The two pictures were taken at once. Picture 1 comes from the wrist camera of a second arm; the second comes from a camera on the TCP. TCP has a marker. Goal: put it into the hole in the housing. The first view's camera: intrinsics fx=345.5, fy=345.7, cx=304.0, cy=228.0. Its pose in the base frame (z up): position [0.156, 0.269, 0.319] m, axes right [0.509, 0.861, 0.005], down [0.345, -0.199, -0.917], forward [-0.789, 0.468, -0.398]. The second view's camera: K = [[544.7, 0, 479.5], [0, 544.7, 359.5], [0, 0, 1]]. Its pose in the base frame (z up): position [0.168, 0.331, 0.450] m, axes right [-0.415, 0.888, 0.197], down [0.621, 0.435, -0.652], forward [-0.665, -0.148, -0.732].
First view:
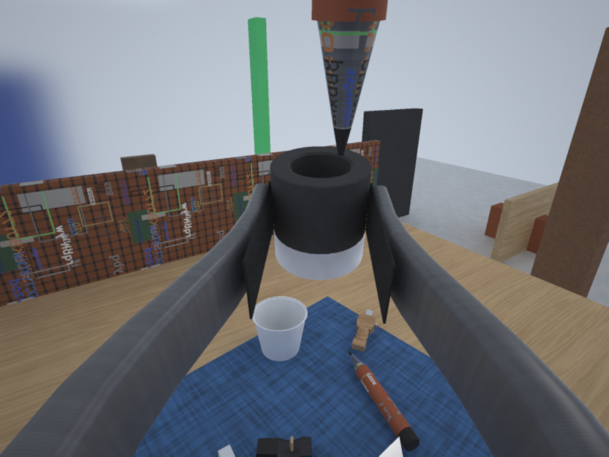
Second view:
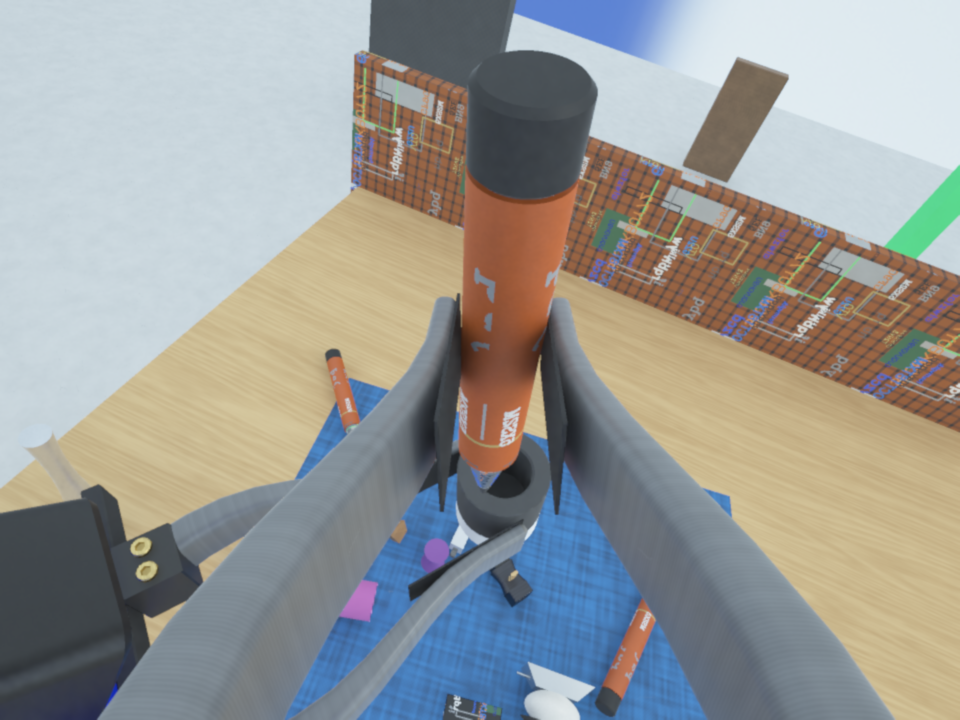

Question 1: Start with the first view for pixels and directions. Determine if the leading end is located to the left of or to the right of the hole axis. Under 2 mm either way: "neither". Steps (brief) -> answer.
Leading end at (340, 154), hole at (320, 163)
Gap along the axis ≈ 7.8 mm
Pushed straight in, it lands at (339, 181)
Its miss has a component of 19.2 px to the right
Scale that way ≈ 3.37 px/mm
Offset = 19.2 / 3.37 = 5.7 mm
Answer: right
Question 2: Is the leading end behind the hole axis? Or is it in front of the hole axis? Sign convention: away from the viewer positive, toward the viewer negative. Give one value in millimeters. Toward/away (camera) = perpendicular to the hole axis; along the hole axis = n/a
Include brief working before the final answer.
The first view: leading end at (340, 154), hole at (320, 163)
The second view: leading end at (483, 491), hole at (504, 470)
Let g be the gap along the axis, d the offset away from the first view's camera, and s the offset to the right in the first view
s ≈ 5.7 mm
In the first view it looks 2.4 mm out along the axis: 0.92 g + 0.39 d - 0.01 s = 2.4
In the second view it looks -5.3 mm across the axis (right is positive): 0.76 d + 0.65 s = -5.3
Solving: g = 7.7 mm, d = -11.8 mm
Answer: -11.8
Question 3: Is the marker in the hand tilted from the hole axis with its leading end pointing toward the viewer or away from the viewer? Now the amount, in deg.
0 degrees
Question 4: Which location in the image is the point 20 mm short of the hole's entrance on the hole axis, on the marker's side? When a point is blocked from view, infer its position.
(322, 96)
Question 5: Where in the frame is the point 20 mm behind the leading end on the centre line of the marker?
(345, 75)
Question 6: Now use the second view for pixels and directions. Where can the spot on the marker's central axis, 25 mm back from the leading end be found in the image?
(487, 454)
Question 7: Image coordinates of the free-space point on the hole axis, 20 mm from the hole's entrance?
(509, 442)
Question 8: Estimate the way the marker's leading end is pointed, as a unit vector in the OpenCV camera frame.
[-0.04, 0.59, 0.80]
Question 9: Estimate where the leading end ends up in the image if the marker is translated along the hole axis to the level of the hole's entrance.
(482, 500)
